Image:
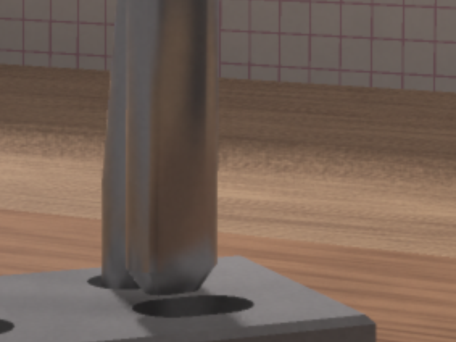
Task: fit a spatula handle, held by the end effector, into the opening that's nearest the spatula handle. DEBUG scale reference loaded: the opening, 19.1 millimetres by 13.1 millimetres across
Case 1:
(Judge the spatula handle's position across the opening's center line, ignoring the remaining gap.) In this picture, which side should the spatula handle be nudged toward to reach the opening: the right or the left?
It should be nudged toward the right.

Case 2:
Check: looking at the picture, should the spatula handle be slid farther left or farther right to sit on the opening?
Farther right
